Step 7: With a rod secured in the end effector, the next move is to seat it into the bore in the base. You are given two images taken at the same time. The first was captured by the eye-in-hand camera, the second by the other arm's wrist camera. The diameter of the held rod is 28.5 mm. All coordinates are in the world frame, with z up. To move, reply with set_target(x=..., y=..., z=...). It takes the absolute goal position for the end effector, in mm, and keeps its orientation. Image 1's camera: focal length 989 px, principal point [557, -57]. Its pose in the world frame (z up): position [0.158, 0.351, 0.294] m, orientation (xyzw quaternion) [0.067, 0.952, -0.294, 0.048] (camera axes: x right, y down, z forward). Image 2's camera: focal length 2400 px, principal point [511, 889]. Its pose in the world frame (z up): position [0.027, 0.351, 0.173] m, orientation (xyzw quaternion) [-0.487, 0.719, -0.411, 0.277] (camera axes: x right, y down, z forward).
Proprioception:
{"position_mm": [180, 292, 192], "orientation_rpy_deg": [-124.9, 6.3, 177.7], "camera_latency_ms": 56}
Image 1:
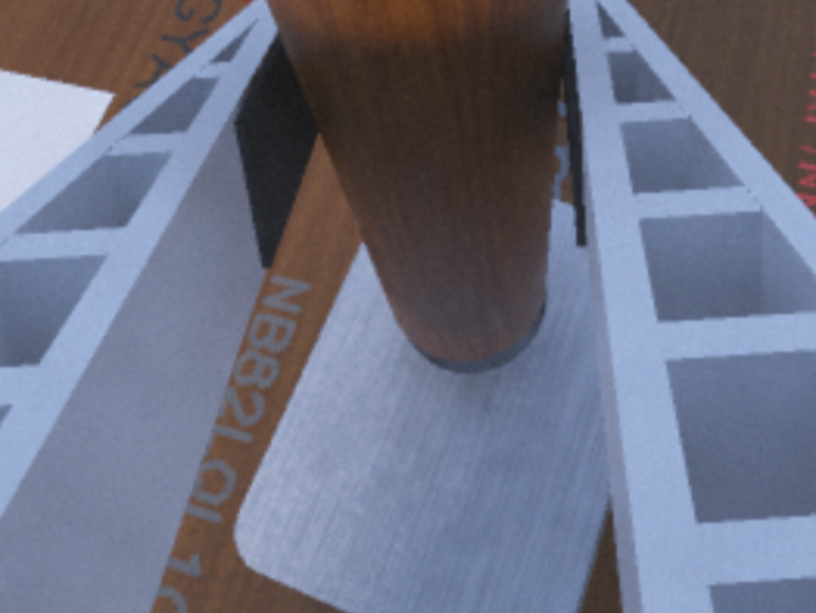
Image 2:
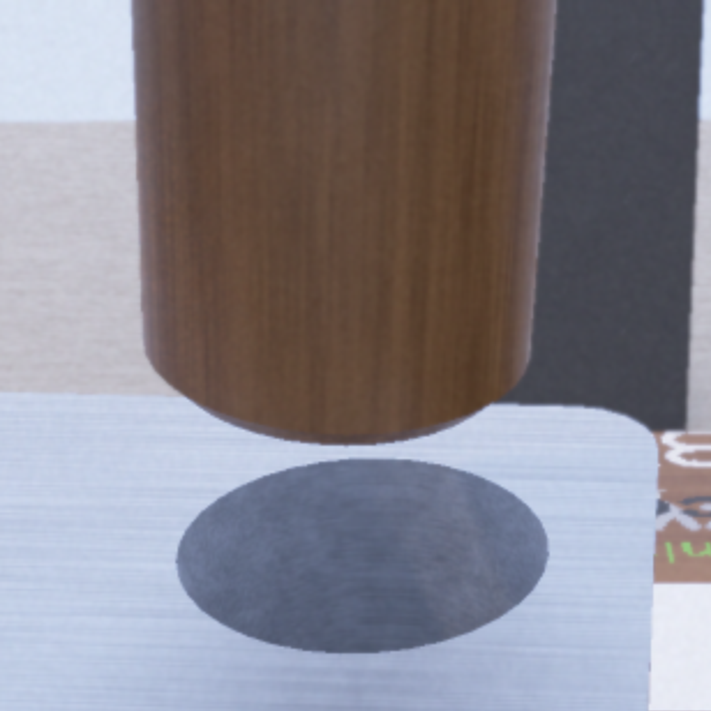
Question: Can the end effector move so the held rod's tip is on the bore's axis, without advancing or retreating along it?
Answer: set_target(x=180, y=291, z=192)
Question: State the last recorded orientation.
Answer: [-124.9, 6.3, 177.7]
